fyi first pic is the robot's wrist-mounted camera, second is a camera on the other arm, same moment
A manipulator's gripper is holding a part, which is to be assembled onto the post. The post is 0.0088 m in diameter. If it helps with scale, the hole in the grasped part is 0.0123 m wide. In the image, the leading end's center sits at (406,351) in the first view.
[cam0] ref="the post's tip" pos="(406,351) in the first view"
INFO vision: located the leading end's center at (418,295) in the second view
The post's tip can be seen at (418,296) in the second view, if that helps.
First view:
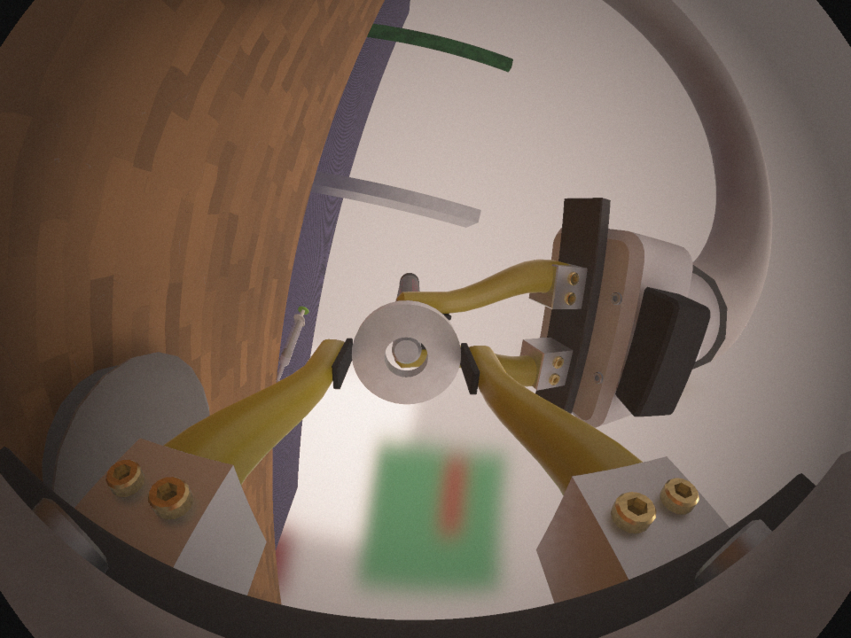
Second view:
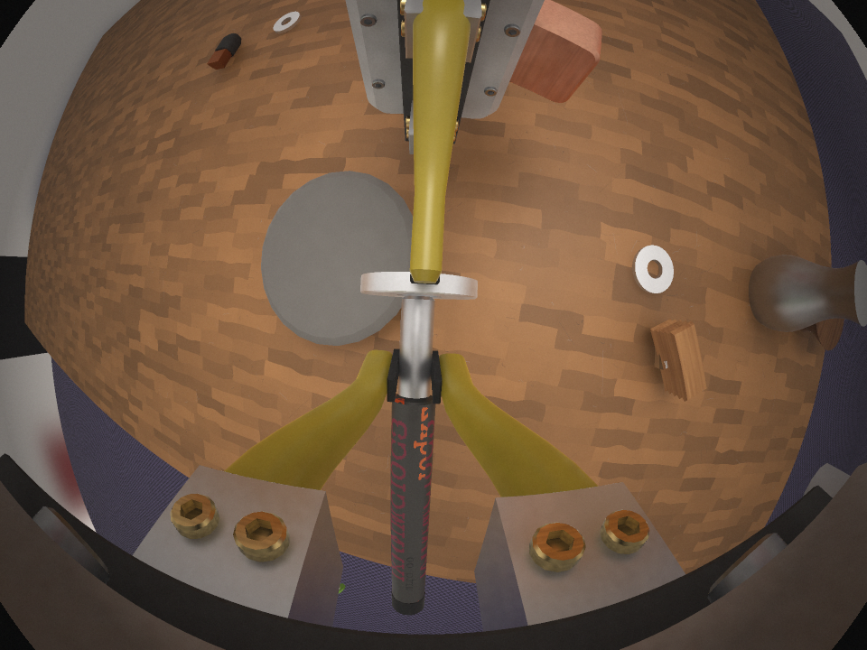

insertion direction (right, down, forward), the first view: [-0.04, -0.29, 0.96]
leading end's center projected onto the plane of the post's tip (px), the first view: (406,351)
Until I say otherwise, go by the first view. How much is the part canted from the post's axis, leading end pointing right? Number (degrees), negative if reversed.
0
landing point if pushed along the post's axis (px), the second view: (418,296)
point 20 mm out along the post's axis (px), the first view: (405,384)
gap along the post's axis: 0.1 mm
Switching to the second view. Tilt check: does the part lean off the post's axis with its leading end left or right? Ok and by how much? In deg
0 degrees
